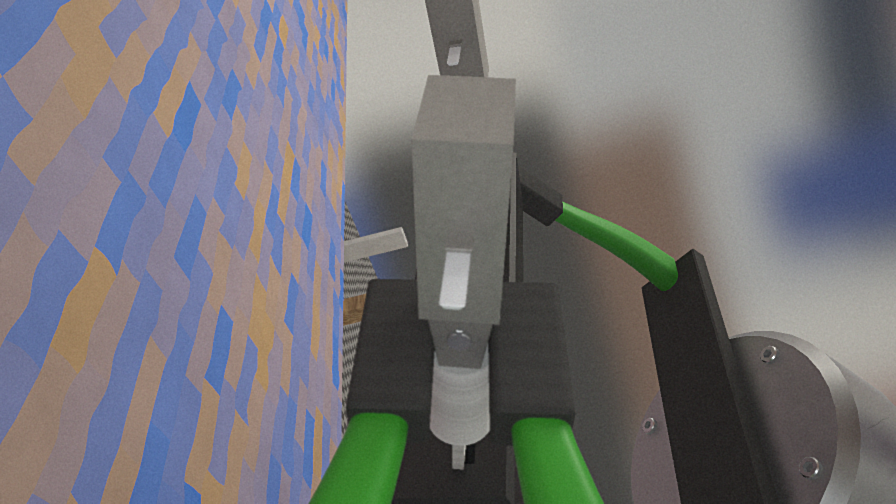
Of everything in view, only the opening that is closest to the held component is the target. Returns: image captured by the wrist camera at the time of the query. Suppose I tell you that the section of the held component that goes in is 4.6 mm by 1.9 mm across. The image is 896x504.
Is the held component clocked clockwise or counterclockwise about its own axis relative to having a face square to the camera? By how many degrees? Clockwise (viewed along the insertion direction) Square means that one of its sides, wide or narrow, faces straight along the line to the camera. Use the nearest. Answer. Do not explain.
4° clockwise
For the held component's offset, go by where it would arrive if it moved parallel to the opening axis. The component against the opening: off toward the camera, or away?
toward the camera
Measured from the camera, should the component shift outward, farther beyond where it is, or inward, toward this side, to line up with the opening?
Outward
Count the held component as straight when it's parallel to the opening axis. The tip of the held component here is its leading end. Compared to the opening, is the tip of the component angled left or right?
Left.
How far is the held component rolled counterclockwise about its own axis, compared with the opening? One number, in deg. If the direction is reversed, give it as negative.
-1
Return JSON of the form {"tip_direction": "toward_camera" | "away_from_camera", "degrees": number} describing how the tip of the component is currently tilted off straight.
{"tip_direction": "away_from_camera", "degrees": 4}
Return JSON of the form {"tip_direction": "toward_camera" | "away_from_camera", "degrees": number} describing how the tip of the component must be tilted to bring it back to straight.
{"tip_direction": "toward_camera", "degrees": 4}
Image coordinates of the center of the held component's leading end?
[459, 457]
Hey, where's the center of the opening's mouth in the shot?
[467, 450]
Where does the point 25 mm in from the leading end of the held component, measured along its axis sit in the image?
[461, 362]
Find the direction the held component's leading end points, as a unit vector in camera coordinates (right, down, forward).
[0.00, 0.75, 0.66]
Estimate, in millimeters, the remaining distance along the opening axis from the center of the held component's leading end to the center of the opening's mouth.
1.1 mm
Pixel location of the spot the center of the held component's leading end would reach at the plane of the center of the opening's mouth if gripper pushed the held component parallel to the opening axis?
[460, 461]
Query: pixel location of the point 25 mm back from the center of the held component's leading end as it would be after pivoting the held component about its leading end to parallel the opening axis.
[429, 361]
